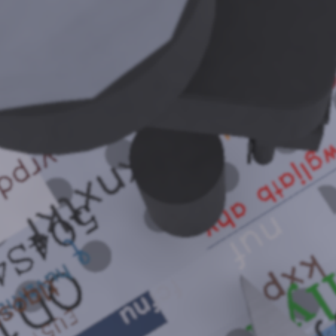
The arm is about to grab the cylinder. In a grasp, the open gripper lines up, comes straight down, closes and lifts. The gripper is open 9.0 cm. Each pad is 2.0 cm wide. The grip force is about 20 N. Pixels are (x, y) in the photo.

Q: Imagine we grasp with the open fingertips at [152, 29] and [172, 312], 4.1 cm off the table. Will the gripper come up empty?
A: No
